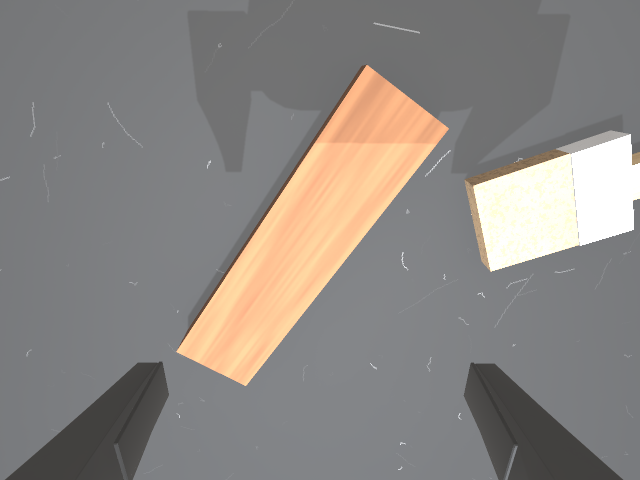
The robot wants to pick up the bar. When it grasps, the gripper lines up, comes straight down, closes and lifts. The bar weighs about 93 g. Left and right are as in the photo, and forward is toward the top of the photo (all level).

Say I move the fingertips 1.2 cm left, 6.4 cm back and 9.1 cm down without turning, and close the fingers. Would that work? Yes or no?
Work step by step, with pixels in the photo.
Open fingertips: (218, 349) and (377, 349)
Their height above the table: 0.2 cm
Way in: a finger hits the bar at (209, 360).
Answer: No

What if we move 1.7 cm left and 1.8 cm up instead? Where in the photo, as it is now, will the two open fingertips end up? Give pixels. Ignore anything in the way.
(81, 427) and (430, 427)

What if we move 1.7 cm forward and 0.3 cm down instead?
(161, 327) and (471, 328)

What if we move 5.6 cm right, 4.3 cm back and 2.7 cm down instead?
(335, 407) and (558, 408)

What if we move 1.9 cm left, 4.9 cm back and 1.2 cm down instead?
(149, 451) and (390, 451)
